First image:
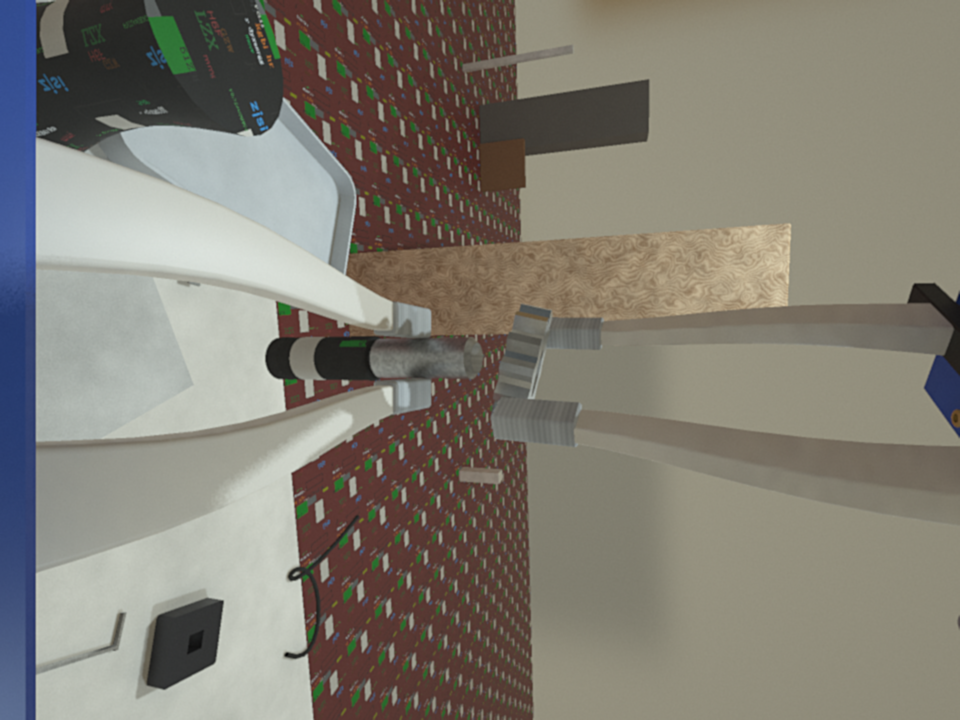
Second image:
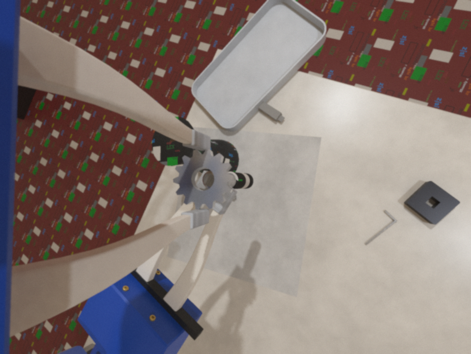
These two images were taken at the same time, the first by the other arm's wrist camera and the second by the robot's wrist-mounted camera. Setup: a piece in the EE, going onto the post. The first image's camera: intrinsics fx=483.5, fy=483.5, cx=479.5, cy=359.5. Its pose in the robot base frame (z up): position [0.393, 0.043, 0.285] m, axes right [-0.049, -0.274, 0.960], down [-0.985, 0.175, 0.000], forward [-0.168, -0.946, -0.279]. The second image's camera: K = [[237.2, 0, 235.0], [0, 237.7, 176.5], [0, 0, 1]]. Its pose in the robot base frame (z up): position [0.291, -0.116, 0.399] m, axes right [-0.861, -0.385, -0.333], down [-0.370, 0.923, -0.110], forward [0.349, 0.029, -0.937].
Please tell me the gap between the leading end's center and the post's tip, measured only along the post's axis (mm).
9.9 mm
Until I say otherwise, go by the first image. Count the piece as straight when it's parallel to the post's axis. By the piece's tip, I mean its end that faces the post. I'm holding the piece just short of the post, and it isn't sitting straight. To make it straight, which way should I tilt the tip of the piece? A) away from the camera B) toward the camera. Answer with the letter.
A
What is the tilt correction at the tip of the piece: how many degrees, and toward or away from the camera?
11° away from the camera
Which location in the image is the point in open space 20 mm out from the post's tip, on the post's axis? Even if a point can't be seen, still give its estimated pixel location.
(538, 358)
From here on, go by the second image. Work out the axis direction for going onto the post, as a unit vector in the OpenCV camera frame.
[0.38, 0.03, 0.92]
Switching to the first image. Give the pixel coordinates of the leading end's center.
(508, 366)
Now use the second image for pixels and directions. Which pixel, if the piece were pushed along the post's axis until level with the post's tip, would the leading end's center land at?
(212, 179)
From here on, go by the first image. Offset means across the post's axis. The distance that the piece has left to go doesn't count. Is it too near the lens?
No
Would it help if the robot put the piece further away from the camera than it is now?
No
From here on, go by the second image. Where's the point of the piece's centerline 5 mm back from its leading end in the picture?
(204, 179)
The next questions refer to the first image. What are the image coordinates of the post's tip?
(477, 358)
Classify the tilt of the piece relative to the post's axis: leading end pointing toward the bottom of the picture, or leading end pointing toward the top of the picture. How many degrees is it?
up, 13°
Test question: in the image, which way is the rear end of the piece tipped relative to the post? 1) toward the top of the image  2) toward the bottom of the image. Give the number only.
2
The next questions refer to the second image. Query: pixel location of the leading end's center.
(205, 179)
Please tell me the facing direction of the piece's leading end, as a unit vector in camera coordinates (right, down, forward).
[0.09, 0.07, 0.99]
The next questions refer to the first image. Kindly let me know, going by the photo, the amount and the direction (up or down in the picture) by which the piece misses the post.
Down, 2.5 mm
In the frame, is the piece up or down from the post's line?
It's down from the line in the frame.
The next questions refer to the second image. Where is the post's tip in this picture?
(209, 179)
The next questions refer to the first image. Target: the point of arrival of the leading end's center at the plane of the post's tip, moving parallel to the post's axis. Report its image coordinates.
(478, 366)
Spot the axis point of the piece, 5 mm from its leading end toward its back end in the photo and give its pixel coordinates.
(523, 369)
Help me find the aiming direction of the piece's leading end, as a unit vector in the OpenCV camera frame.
[-0.96, -0.23, 0.18]
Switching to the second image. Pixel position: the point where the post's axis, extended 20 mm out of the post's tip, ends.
(194, 179)
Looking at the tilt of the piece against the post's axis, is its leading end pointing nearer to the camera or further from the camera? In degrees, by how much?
further, 17°
